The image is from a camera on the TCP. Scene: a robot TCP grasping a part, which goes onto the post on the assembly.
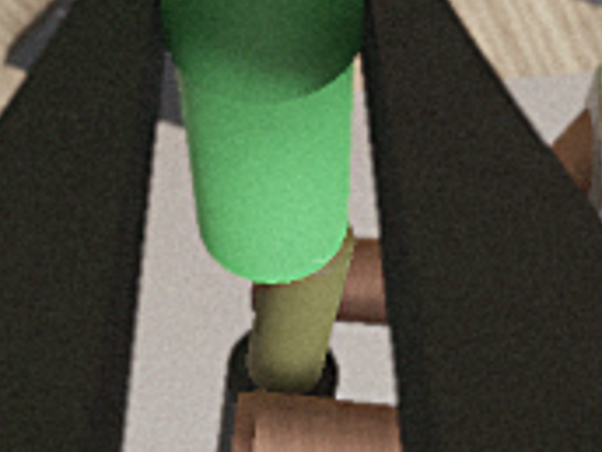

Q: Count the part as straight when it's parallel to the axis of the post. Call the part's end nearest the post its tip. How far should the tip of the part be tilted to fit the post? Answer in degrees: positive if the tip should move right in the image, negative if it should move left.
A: -6°
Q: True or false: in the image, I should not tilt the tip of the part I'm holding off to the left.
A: False
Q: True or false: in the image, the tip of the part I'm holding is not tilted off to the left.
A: True
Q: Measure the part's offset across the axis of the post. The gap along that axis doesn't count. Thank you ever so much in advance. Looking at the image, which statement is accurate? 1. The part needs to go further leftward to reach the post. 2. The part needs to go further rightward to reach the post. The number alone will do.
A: 2
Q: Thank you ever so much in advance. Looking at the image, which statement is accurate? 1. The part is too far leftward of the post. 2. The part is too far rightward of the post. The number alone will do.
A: 1
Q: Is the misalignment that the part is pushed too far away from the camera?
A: No
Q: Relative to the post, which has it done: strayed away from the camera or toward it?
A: toward
